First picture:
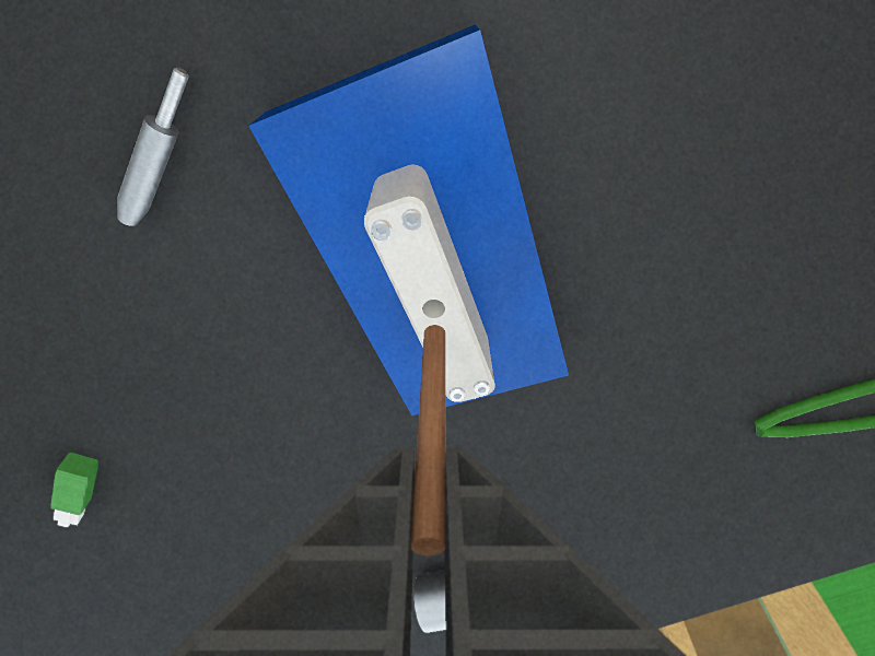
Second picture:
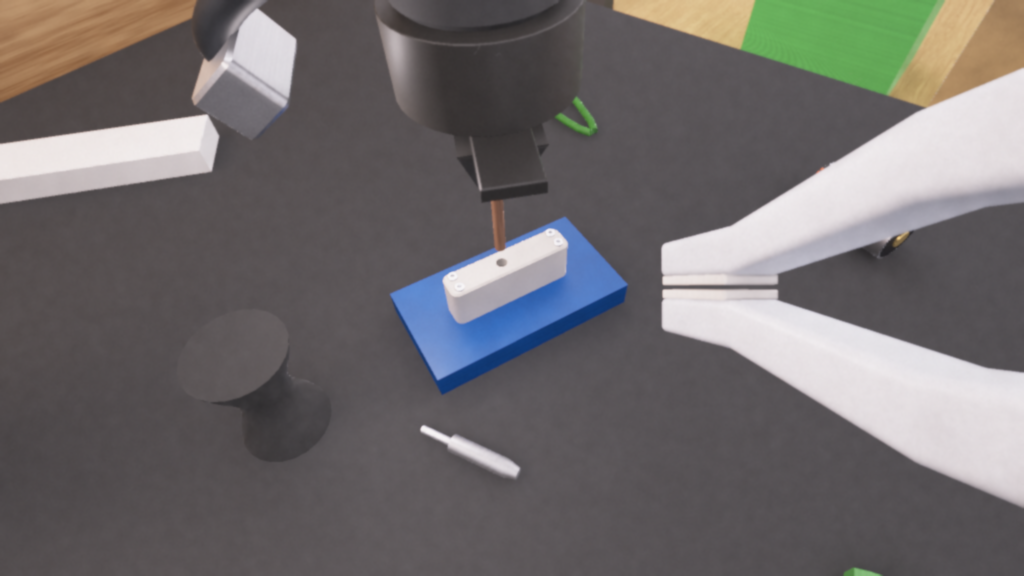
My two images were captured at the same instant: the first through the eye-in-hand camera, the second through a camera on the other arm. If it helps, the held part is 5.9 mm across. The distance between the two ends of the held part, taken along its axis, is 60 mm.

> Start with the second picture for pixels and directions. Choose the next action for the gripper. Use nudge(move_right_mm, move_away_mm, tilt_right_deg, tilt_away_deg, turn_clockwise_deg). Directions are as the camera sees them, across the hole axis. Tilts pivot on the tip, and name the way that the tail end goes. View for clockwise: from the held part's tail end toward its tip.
nudge(0.1, -0.3, 0, 1, 0)
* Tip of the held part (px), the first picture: (434, 333)
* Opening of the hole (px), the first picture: (433, 309)
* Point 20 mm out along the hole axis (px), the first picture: (433, 353)
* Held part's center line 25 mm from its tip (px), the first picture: (432, 400)
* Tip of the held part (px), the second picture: (500, 247)
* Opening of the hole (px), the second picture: (501, 262)
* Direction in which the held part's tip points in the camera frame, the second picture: [0.03, 0.61, 0.79]
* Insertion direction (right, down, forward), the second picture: [0.04, 0.62, 0.78]
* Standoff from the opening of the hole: 12 mm
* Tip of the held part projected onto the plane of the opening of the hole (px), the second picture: (501, 262)
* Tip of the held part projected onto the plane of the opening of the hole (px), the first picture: (434, 308)
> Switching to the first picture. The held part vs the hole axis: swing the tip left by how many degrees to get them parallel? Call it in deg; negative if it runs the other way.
1
